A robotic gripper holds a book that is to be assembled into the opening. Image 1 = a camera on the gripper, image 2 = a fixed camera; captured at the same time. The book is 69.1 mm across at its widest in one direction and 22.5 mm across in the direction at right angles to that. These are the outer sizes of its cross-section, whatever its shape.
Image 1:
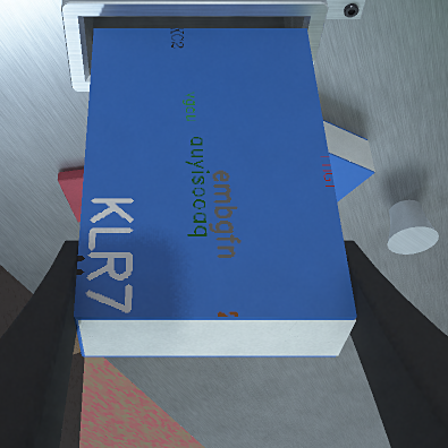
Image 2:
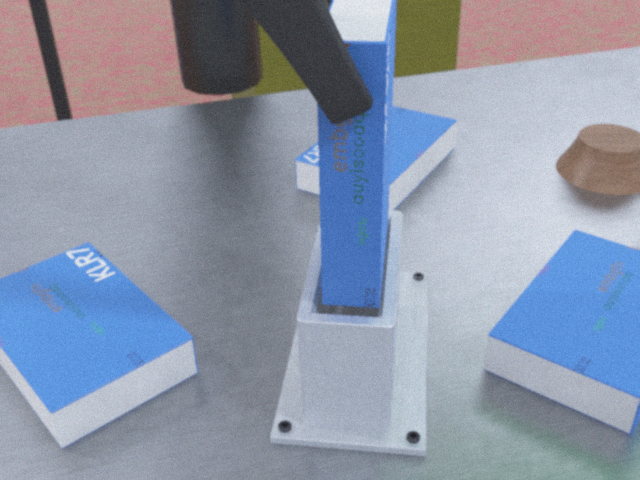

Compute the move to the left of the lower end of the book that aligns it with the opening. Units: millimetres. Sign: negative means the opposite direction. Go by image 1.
2.0
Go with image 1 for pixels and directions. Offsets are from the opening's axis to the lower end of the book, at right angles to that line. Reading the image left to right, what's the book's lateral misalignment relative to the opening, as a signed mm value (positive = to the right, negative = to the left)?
+2.0 mm
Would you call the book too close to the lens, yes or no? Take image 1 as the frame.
No
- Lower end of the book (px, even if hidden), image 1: (198, 54)
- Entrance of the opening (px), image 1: (192, 50)
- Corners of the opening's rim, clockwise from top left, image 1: (83, 20), (304, 20), (292, 78), (89, 78)
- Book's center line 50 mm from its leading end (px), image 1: (204, 168)
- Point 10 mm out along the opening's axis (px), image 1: (193, 71)
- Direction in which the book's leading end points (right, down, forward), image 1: [0.00, -0.84, 0.54]
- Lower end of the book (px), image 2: (358, 256)
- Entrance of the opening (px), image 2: (354, 260)
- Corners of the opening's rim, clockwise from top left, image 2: (335, 214), (388, 217), (378, 314), (315, 310)
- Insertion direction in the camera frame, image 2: [0.02, 0.83, 0.56]
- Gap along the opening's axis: 0.4 mm
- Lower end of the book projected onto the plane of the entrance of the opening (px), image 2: (358, 257)
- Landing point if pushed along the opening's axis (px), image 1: (198, 53)
